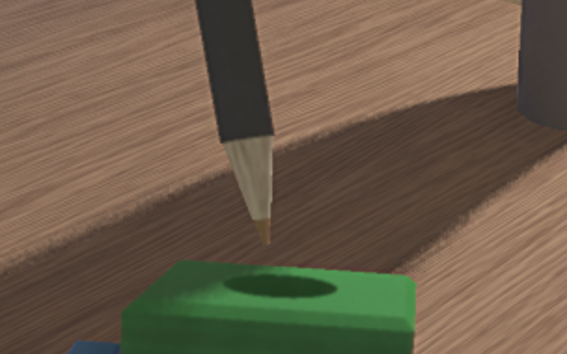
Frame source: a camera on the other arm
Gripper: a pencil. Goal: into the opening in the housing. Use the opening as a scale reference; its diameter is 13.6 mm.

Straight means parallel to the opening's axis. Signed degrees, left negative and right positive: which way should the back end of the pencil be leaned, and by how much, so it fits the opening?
+12.2°
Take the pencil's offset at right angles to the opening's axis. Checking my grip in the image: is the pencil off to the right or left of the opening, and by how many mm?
Left, 2.1 mm
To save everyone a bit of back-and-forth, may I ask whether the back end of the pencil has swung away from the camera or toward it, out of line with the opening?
Away
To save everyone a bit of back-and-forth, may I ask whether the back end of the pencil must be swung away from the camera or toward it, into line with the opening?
Toward
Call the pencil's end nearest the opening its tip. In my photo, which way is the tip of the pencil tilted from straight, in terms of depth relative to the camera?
Toward the camera
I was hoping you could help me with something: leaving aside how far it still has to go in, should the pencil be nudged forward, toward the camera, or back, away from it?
forward
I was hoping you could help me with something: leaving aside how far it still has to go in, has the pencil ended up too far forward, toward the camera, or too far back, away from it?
back
